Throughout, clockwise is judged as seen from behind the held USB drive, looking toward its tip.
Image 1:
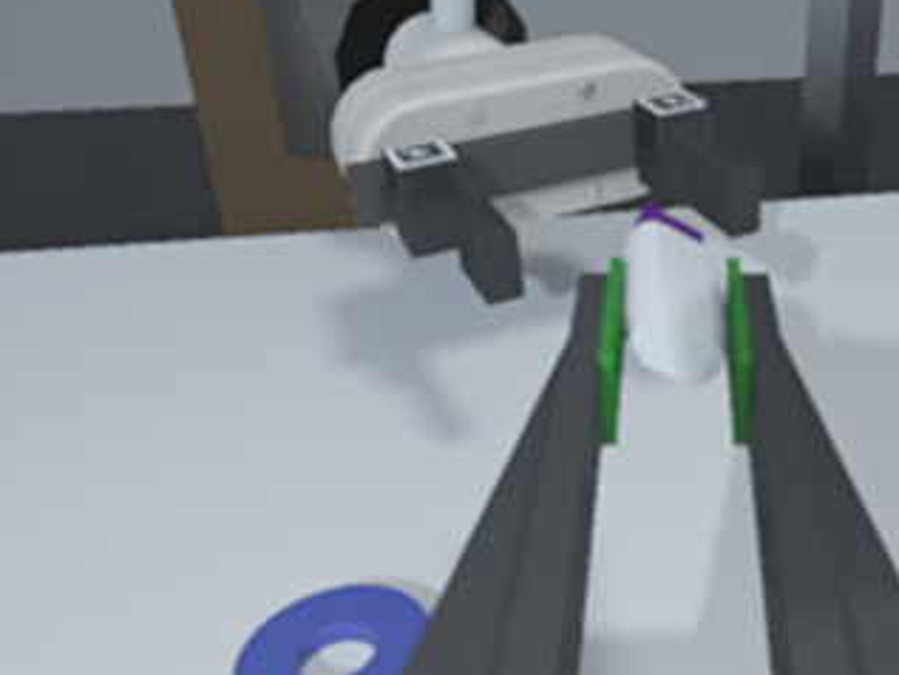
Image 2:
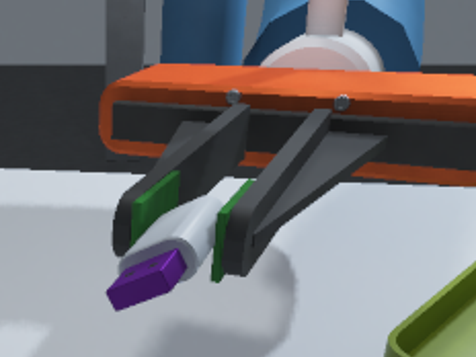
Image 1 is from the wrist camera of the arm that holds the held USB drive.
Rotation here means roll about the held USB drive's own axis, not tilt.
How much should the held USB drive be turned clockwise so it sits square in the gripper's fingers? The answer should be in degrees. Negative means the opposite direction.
-30
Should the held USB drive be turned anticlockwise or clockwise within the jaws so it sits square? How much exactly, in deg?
anticlockwise, 30°
